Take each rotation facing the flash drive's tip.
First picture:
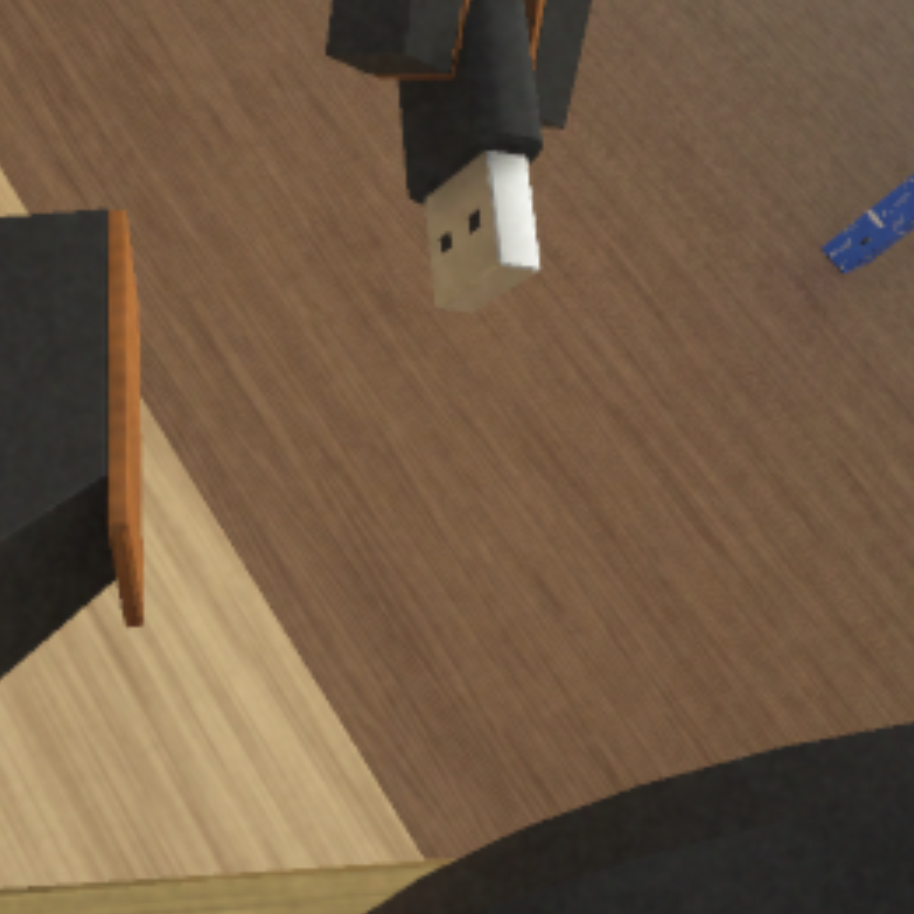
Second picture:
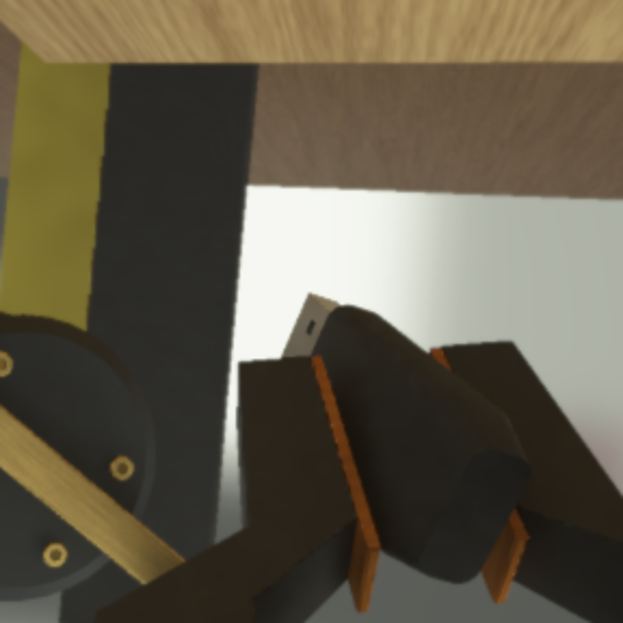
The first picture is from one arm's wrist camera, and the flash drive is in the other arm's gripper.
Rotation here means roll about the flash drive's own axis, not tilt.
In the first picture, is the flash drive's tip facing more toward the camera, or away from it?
Toward
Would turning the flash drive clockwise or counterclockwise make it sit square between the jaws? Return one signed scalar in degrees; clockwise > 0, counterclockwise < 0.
24.3
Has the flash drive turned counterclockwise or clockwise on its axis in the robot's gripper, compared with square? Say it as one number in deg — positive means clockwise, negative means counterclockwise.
-24.3
